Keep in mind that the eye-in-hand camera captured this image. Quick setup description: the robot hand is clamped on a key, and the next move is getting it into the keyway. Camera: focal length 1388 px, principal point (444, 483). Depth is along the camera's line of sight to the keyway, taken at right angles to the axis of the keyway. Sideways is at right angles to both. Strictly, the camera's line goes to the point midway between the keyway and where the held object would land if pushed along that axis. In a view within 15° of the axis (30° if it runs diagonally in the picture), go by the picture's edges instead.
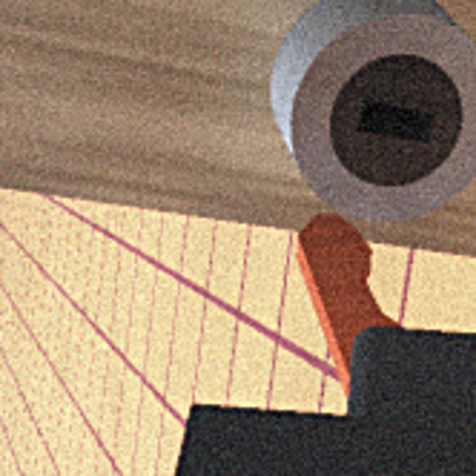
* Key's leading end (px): (326, 225)
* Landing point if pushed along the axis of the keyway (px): (300, 174)
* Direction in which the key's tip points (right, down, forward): [-0.26, -0.64, 0.73]

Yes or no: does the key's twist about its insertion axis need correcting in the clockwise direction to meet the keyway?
Yes

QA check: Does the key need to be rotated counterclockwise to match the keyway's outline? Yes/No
No

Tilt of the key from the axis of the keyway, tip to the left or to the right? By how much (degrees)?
3 degrees right

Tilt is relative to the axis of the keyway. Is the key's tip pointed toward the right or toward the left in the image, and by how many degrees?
Toward the right, 3°
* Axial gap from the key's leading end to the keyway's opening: 10 mm
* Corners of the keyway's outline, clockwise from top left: (364, 100), (436, 113), (427, 143), (356, 130)
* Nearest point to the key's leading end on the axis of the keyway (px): (428, 169)
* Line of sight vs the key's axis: 32 degrees
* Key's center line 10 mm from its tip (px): (352, 290)

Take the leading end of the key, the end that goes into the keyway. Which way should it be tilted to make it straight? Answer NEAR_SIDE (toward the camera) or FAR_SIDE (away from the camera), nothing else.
FAR_SIDE

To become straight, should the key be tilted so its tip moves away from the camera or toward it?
It should be tilted so its tip moves away from the camera.
